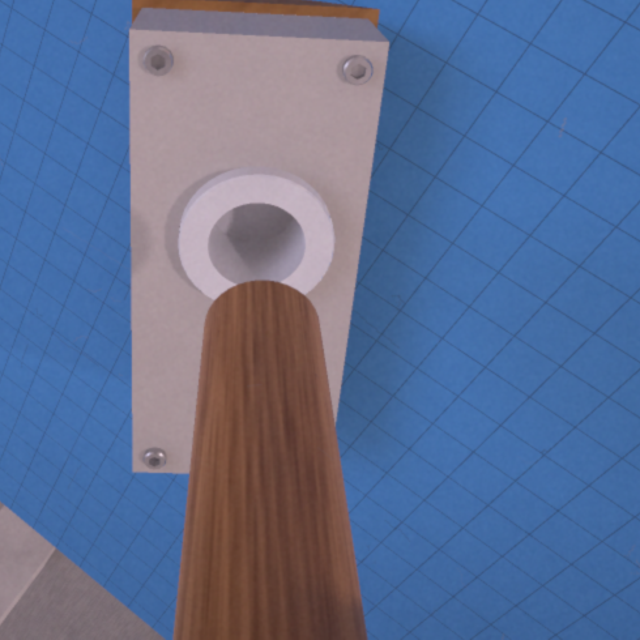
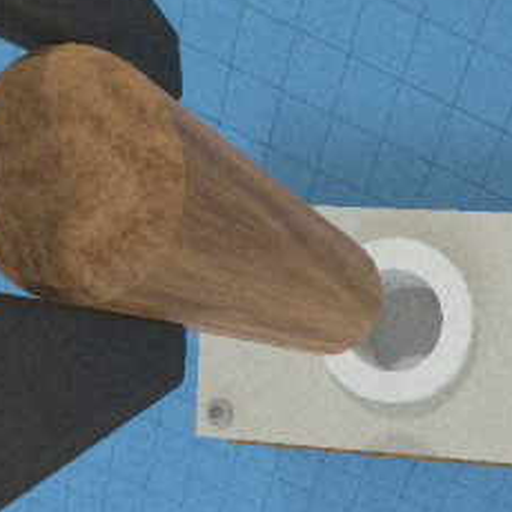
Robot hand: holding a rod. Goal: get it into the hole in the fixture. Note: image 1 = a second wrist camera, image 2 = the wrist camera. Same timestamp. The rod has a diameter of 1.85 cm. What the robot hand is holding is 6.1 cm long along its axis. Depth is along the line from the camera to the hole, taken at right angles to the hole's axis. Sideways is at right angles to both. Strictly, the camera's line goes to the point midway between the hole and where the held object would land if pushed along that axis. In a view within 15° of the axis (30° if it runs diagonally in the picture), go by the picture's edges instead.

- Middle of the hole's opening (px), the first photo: (256, 246)
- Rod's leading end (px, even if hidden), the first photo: (261, 324)
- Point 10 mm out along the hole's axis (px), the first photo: (258, 274)
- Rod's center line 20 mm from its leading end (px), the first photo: (264, 419)
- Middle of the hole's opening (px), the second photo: (392, 320)
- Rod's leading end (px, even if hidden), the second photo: (327, 295)
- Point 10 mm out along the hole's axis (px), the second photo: (379, 312)
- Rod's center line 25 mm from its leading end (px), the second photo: (261, 265)
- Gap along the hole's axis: 29.6 mm
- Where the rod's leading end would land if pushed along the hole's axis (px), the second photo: (375, 322)
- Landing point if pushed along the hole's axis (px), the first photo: (254, 231)
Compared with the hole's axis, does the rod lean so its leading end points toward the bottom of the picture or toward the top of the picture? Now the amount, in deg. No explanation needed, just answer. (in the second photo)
1.6 deg up
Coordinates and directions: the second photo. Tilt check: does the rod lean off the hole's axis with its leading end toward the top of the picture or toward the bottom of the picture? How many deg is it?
1.6 deg up
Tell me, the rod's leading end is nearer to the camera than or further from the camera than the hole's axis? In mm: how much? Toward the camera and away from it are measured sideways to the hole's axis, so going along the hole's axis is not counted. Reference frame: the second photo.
2.8 mm further
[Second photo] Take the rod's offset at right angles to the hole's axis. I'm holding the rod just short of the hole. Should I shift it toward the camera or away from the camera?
I should shift it toward the camera.
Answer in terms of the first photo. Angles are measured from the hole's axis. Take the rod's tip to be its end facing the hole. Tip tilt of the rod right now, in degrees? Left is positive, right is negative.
-1.8°
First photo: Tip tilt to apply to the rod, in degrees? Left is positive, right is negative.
+1.8°
